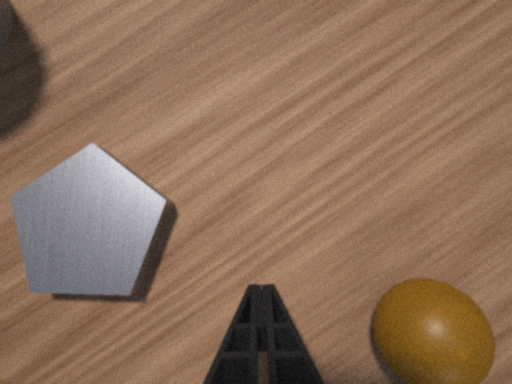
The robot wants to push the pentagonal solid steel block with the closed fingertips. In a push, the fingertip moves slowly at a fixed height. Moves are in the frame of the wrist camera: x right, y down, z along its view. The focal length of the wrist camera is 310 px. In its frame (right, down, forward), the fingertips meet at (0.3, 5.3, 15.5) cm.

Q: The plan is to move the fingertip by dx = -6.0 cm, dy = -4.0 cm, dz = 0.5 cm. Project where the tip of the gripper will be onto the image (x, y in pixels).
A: (145, 215)

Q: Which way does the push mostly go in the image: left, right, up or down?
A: left

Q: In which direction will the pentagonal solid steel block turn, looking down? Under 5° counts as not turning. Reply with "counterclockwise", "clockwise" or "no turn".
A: counterclockwise
